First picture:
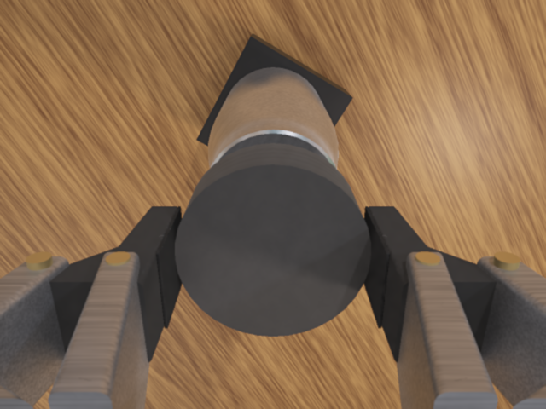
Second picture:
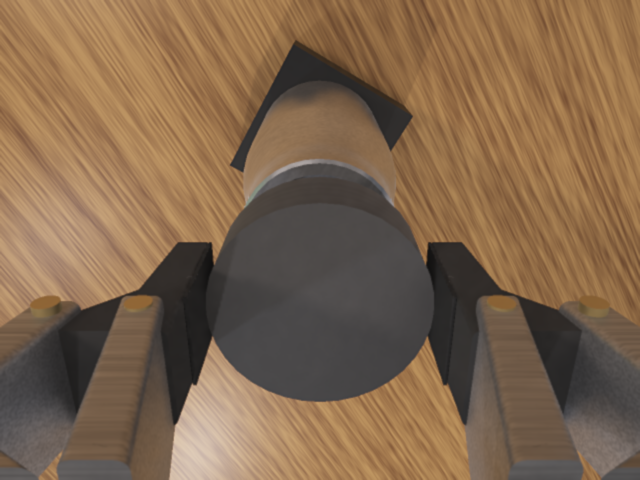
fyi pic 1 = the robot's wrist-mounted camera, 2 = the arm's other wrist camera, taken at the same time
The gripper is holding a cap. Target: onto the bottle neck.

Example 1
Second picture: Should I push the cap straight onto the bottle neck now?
Yes. It's lined up and straight, so guide it straight on.

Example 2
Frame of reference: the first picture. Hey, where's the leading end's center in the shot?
(272, 225)

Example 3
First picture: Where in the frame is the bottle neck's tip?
(273, 198)

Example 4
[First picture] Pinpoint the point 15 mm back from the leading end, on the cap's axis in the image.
(273, 252)

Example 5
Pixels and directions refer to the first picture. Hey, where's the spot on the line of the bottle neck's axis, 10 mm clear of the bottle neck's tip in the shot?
(273, 210)

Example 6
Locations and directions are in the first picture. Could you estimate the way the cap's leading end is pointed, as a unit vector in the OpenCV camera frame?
[0.00, -0.39, 0.92]

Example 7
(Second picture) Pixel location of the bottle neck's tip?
(319, 238)

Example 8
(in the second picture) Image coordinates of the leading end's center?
(320, 272)

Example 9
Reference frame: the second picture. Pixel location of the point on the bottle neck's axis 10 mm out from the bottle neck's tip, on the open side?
(319, 253)

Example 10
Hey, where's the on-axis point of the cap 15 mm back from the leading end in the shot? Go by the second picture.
(319, 304)

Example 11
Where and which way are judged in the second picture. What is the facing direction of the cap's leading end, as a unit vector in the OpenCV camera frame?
[0.00, -0.40, 0.92]

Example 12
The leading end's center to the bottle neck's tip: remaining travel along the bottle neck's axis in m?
0.0205 m

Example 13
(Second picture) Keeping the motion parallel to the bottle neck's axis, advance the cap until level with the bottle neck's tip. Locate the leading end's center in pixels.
(320, 238)

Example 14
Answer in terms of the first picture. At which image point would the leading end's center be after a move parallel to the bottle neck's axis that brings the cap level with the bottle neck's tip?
(272, 197)
